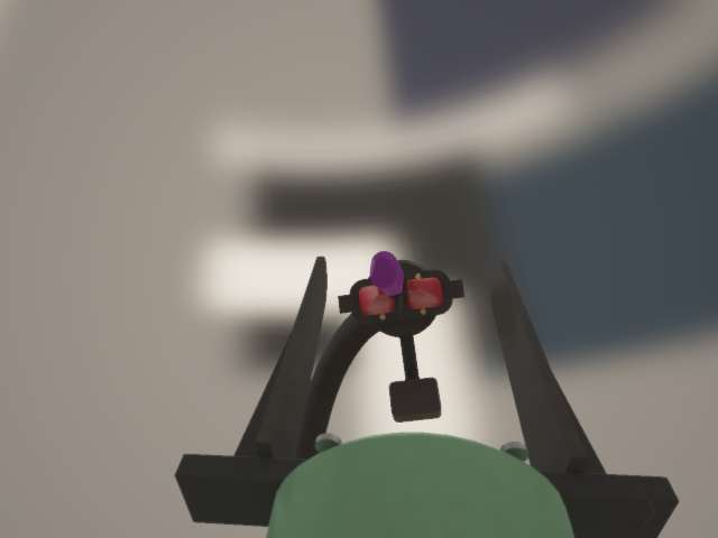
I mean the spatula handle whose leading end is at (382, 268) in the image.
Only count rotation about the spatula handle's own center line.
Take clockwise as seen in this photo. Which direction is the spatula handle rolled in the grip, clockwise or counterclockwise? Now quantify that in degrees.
clockwise, 15 degrees
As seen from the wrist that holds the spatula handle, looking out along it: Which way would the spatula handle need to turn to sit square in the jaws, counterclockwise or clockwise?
clockwise
